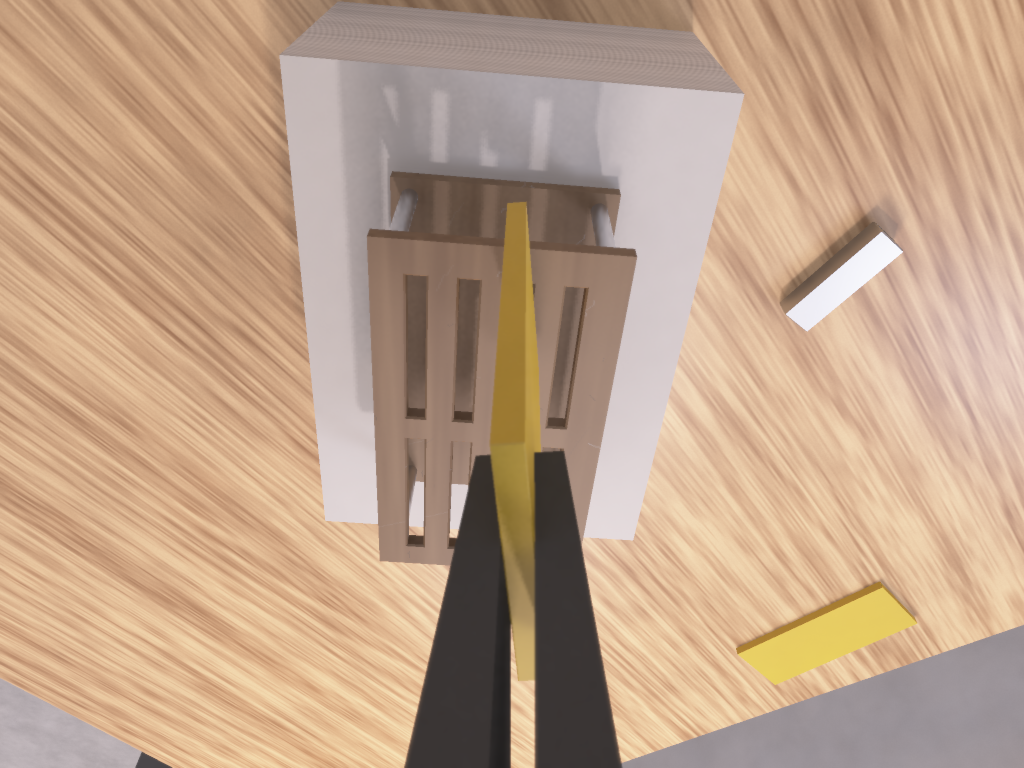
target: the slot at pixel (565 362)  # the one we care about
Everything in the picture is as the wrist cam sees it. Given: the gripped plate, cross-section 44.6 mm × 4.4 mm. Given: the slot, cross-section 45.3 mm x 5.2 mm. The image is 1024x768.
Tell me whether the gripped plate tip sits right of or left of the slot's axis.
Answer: left
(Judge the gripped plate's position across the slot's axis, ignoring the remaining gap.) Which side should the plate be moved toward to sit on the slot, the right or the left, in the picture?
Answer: right
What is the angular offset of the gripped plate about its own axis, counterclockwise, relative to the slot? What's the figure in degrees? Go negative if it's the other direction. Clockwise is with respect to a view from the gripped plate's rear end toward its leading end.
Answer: 9
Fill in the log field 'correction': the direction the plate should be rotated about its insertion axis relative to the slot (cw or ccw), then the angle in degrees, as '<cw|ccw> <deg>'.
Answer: cw 9
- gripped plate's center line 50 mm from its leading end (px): (522, 395)
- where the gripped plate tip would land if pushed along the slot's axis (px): (524, 285)
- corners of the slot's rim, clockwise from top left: (565, 287), (586, 289), (565, 428), (547, 426)
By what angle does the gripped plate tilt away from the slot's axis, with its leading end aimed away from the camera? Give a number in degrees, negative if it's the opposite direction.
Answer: 5
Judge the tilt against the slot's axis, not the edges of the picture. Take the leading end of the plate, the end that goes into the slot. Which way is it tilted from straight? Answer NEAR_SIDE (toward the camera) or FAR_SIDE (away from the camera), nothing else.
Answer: FAR_SIDE
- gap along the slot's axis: 2.2 mm
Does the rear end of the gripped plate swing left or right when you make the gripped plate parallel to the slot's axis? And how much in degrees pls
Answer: 0°
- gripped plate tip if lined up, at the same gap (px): (565, 367)
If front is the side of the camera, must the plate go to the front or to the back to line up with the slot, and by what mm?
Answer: To the back, 24.0 mm.
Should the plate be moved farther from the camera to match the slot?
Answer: Yes
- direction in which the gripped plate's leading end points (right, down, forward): [0.02, -0.51, 0.86]
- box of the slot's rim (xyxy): [547, 287, 586, 428]
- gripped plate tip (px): (524, 289)
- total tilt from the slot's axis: 5°
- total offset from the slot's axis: 26.0 mm
